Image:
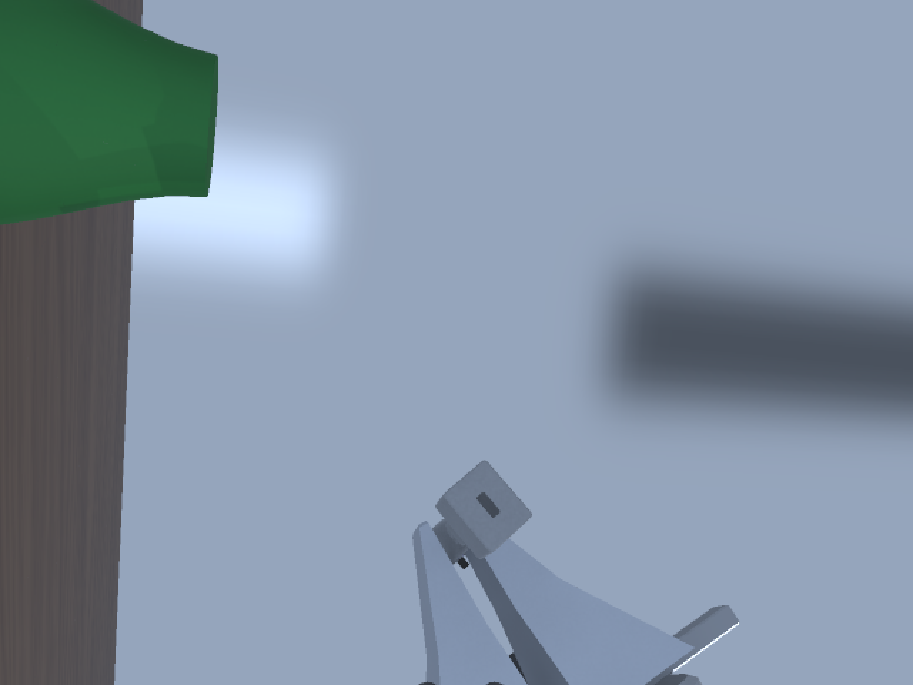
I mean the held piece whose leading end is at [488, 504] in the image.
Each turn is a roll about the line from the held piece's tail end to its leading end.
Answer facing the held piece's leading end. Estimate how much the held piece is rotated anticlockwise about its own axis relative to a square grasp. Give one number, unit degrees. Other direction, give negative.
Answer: 11
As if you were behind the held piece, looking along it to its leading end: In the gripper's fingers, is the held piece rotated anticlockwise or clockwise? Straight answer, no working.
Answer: Clockwise
